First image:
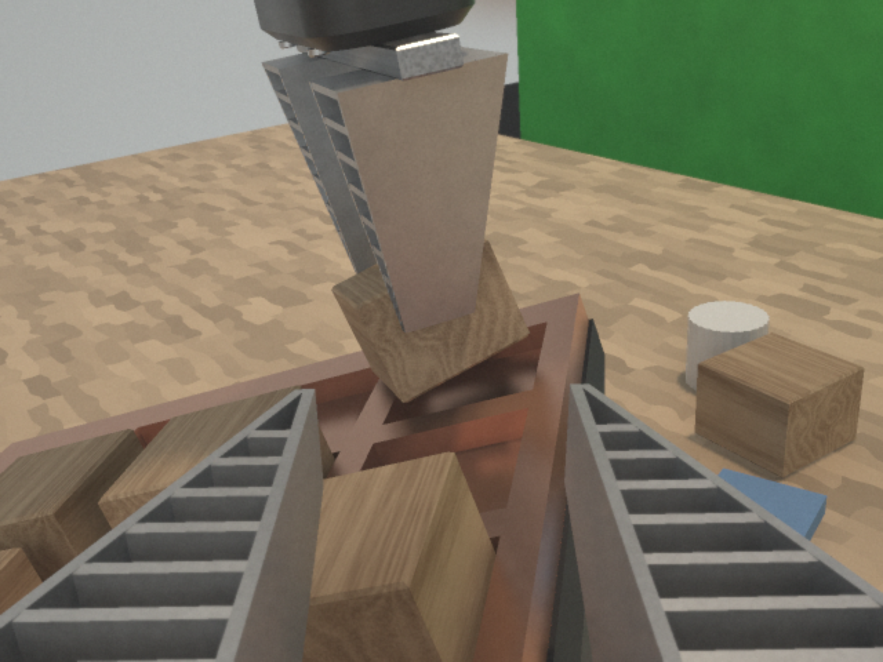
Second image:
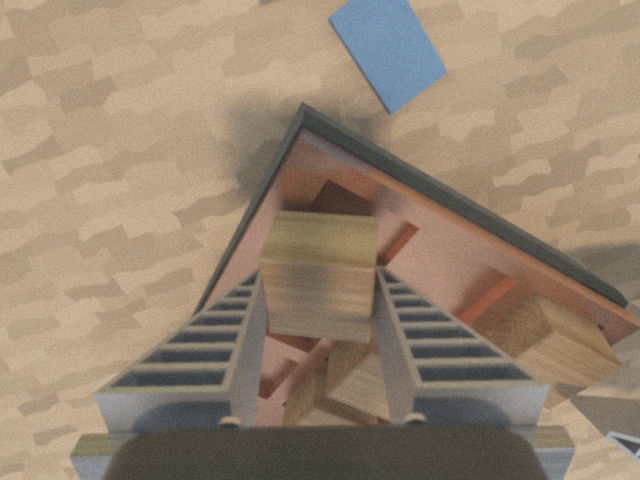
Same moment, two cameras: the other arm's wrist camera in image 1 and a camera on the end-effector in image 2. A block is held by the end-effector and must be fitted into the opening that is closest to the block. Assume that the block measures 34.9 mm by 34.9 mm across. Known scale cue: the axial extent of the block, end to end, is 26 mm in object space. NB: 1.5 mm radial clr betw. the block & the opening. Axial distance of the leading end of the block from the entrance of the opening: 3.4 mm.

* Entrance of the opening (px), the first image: (468, 370)
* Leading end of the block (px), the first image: (448, 355)
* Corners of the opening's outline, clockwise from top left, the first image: (415, 355), (547, 321), (532, 389), (382, 424)
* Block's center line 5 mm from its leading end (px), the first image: (439, 338)
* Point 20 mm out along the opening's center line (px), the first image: (441, 300)
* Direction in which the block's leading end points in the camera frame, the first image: [0.41, 0.87, 0.28]
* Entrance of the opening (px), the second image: (346, 241)
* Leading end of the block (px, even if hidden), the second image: (328, 251)
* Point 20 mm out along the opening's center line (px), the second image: (345, 277)
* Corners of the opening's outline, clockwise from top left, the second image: (327, 178), (420, 228), (362, 293), (278, 253)
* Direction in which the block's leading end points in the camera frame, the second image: [0.15, -0.64, 0.76]
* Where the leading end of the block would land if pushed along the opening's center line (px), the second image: (328, 245)
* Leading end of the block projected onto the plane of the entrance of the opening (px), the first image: (452, 367)

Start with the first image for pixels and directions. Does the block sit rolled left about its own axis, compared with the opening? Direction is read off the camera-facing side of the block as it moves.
No

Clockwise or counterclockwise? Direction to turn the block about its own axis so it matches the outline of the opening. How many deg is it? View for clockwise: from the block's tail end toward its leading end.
Clockwise, 30.3°

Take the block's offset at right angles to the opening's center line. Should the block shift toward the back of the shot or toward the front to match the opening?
Toward the front

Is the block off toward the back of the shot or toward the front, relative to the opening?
Toward the back

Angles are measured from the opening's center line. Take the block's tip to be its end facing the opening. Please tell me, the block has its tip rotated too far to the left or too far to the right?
Too far to the right.

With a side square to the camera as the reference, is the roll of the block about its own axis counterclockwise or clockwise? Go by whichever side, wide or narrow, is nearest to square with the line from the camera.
Counterclockwise

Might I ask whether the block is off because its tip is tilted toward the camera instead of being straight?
Yes

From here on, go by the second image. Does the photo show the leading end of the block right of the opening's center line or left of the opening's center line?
Left

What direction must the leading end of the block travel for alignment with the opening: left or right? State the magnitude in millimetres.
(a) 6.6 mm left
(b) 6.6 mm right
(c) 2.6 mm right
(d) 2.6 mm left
b
